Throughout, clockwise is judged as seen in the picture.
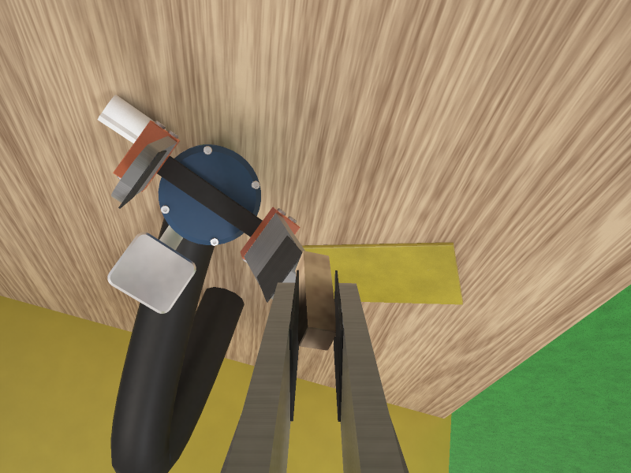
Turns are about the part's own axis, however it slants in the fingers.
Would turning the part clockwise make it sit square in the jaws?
No
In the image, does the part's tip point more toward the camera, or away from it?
Away
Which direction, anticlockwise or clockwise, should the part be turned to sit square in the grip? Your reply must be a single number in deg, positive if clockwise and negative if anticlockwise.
-18
